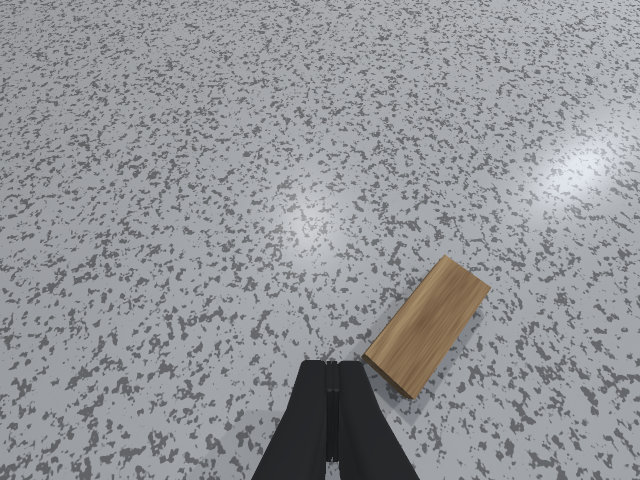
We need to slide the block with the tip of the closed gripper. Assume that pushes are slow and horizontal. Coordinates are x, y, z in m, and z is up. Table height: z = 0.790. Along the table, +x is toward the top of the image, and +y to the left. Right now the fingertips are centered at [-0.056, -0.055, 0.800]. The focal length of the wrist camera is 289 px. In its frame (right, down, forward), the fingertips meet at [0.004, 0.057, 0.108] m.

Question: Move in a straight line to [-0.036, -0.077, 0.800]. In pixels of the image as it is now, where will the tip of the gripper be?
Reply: [385, 335]

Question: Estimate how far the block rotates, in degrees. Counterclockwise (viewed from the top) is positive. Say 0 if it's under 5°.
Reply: -11

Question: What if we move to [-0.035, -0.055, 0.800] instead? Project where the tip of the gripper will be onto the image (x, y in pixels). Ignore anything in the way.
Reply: [330, 335]
